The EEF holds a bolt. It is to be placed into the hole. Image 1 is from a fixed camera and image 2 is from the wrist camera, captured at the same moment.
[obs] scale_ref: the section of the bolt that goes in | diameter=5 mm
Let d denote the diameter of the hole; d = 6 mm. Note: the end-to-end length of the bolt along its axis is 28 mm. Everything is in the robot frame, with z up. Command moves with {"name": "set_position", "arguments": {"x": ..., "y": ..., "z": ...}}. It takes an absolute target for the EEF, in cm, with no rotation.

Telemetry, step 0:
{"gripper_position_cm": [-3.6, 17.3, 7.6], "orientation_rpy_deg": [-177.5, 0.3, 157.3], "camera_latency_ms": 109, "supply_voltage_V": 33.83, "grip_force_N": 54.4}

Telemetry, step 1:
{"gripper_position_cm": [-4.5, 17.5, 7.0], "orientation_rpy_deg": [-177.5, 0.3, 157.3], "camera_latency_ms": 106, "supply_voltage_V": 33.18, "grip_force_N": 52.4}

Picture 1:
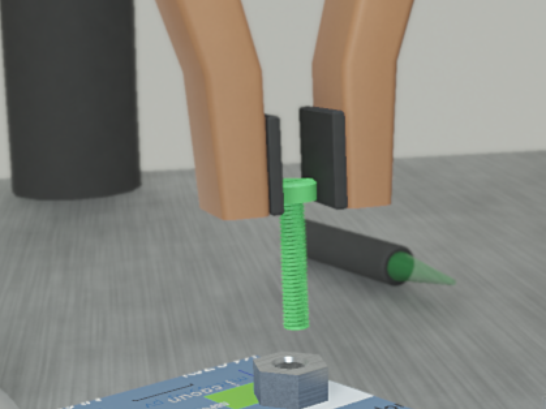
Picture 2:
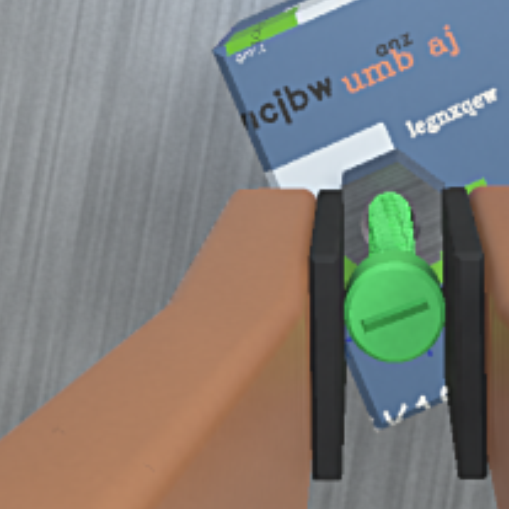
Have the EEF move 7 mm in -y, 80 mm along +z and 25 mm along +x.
{"name": "set_position", "arguments": {"x": -2.0, "y": 16.8, "z": 15.0}}

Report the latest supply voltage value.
33.18 V

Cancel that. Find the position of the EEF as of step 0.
[-3.6, 17.3, 7.6]
